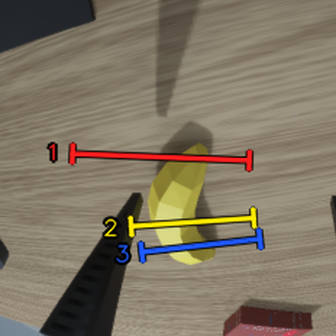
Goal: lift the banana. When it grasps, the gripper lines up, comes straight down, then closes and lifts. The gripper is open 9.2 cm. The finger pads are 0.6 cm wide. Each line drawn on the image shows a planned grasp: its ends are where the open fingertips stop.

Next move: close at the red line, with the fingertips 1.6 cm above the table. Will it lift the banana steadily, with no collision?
No.
